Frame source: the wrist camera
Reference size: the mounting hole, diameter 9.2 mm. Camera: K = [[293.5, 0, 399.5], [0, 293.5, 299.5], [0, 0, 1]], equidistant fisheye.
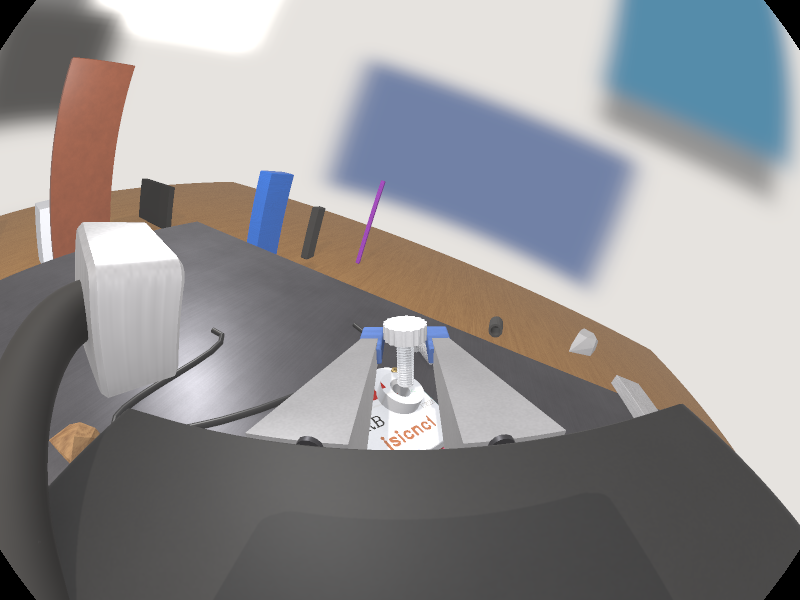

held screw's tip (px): (405, 383)
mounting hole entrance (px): (402, 387)
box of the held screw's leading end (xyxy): [397, 379, 413, 387]
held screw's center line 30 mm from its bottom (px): (405, 325)
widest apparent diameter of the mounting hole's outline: 19 px
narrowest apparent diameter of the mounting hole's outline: 12 px
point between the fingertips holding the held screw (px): (404, 333)
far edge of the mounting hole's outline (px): (405, 382)
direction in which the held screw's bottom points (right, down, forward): [0.01, 0.96, 0.29]
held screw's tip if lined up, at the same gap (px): (404, 383)
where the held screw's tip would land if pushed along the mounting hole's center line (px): (403, 387)
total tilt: 21°
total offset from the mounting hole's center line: 0.4 mm
